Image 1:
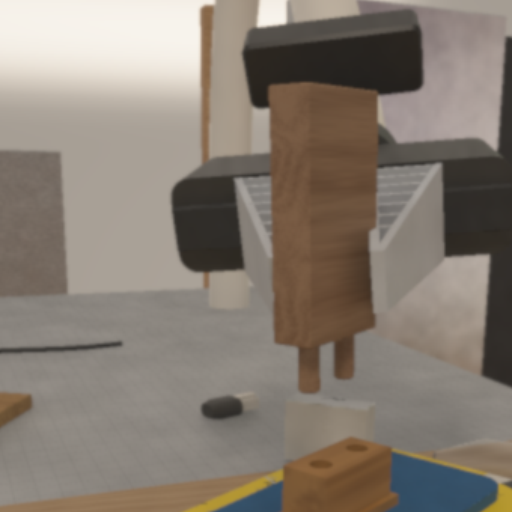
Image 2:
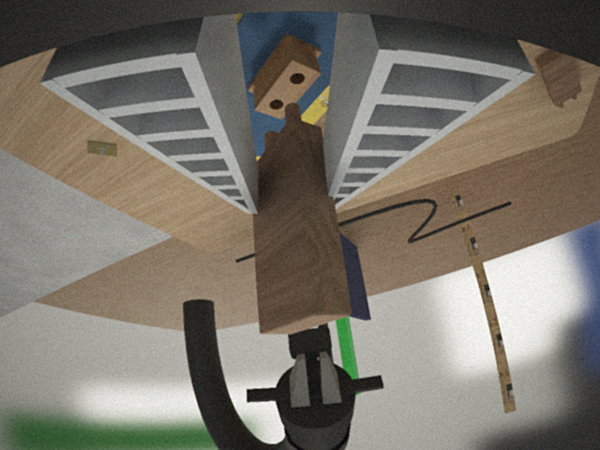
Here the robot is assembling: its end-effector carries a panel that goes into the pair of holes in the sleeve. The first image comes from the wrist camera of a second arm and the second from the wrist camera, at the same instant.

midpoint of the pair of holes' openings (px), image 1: (339, 455)
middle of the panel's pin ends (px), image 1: (327, 384)
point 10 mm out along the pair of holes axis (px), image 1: (340, 423)
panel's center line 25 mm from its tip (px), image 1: (326, 300)
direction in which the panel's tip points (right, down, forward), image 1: [0.00, 0.97, 0.24]
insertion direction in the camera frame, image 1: [-0.02, 0.97, 0.24]
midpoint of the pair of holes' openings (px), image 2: (286, 92)
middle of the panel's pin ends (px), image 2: (281, 121)
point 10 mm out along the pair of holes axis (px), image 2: (288, 106)
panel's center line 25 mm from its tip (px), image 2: (285, 169)
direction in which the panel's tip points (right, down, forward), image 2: [-0.10, -0.90, 0.43]
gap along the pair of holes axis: 21.1 mm
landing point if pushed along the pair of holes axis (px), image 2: (277, 88)
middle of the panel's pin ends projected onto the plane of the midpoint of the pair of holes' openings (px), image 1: (325, 452)

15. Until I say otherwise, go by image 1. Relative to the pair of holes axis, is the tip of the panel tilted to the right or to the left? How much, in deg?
2 deg right

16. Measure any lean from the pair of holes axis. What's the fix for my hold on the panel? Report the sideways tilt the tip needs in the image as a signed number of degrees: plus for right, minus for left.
-2°

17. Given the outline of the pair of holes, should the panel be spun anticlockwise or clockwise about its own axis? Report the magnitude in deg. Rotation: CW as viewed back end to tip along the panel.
3 deg clockwise

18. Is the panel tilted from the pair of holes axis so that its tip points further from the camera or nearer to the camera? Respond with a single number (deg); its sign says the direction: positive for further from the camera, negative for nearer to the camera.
0

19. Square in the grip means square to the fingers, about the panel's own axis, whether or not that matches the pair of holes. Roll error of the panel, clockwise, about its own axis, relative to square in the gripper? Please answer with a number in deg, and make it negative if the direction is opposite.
30

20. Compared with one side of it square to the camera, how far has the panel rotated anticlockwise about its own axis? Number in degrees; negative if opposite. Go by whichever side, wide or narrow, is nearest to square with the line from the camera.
-34

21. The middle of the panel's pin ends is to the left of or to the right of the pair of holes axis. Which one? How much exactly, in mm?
4.2 mm left

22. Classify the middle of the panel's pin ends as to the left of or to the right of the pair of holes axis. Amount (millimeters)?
4.2 mm left

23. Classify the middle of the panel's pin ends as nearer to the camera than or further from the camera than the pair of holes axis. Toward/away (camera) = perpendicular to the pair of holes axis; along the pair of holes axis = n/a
further

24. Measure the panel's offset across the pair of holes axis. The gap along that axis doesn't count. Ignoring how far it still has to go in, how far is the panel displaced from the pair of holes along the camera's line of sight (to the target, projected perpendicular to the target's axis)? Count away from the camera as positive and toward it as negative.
+2.7 mm
